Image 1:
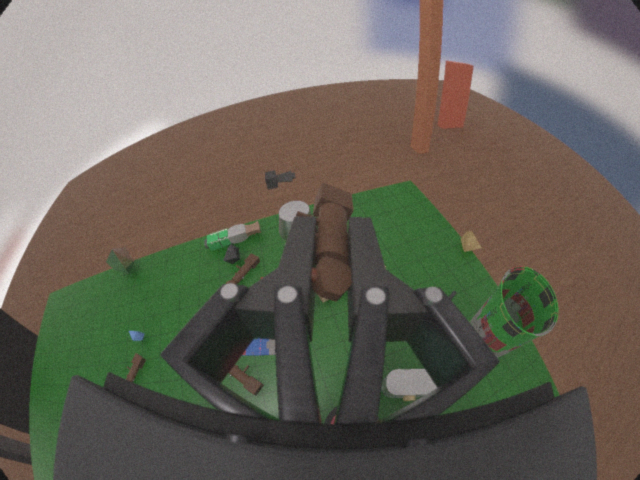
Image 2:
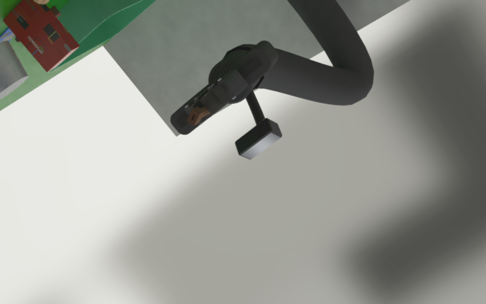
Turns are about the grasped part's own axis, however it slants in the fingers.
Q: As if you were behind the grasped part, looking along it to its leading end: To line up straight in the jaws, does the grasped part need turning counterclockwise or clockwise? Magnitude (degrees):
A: counterclockwise, 23.0 degrees
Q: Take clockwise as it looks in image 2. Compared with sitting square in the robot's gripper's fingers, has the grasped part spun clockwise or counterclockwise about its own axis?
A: counterclockwise
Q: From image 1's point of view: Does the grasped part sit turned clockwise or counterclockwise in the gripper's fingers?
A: clockwise
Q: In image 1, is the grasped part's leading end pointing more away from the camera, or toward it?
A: away
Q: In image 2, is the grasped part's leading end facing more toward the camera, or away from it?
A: toward
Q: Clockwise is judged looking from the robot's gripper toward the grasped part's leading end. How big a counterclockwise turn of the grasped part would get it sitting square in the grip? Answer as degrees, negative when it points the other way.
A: 23.0
